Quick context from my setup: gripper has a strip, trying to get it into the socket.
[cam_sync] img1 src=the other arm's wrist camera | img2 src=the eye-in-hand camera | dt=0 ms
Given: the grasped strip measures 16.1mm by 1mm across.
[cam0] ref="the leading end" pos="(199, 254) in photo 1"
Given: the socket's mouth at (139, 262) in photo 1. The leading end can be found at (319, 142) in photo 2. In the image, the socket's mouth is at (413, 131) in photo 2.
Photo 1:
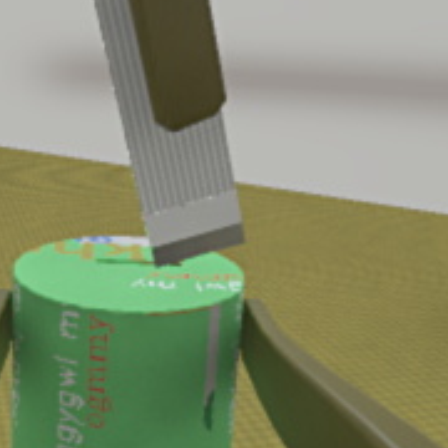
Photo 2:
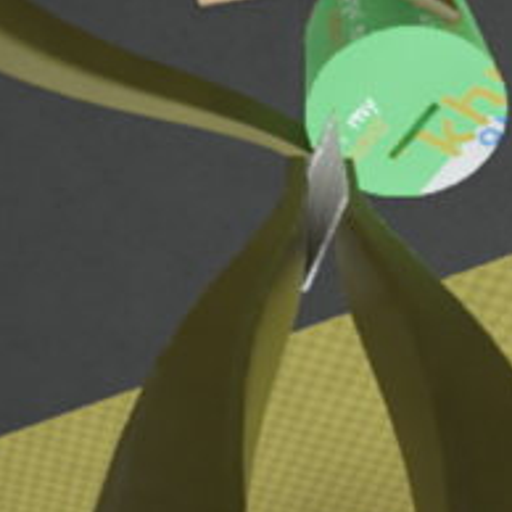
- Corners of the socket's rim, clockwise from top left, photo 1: (97, 259), (182, 262), (183, 265), (96, 262)
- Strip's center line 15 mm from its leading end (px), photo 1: (183, 174)
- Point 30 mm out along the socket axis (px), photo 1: (146, 112)
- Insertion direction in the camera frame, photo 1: [-0.04, 0.98, 0.19]
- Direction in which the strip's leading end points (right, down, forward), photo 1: [0.22, 0.91, 0.35]
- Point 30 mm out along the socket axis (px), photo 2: (433, 219)
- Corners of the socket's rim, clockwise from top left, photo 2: (432, 102), (440, 106), (395, 160), (387, 156)
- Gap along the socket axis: 8.1 mm
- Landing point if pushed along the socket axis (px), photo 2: (318, 122)
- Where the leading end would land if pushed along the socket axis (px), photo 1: (197, 299)

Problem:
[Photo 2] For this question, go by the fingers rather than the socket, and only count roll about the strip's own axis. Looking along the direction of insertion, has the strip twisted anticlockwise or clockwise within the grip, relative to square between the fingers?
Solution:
clockwise

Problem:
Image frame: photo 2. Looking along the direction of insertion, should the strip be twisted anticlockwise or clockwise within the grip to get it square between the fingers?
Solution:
anticlockwise

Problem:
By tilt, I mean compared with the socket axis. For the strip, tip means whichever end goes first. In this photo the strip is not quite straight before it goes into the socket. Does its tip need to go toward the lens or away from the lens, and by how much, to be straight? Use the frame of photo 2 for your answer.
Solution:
Toward the lens, 17°

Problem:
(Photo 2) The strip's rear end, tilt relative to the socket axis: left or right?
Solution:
Right

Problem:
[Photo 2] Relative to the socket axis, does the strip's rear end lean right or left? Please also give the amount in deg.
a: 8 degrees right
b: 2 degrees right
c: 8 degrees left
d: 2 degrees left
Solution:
b

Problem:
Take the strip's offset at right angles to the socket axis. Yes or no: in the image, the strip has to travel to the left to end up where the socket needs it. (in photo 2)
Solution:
No

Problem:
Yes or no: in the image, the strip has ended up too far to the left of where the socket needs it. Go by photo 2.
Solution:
Yes

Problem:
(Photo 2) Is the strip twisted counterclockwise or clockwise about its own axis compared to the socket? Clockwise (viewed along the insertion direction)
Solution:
Counterclockwise

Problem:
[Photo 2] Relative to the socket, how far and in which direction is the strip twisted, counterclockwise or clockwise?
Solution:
It's twisted 10° counterclockwise.

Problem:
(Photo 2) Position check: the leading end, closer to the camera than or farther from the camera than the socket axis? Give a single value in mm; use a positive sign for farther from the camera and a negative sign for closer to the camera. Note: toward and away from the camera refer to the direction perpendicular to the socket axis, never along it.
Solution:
-5.6

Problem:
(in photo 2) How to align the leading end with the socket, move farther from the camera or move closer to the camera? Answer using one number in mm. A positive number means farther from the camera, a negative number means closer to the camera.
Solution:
5.6

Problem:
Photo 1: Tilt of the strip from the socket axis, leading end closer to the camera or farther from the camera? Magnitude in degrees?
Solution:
11 degrees farther

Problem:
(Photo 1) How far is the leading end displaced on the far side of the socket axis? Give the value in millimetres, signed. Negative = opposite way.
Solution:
-18.4

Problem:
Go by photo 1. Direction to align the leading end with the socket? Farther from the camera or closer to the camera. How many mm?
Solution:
18.4 mm farther
